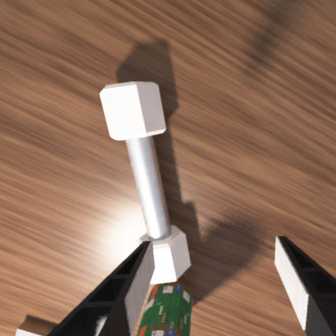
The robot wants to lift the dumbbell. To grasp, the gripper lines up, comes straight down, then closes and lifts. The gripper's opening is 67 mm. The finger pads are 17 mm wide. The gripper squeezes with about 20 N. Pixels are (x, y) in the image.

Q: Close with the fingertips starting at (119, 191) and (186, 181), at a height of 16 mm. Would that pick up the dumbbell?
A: Yes
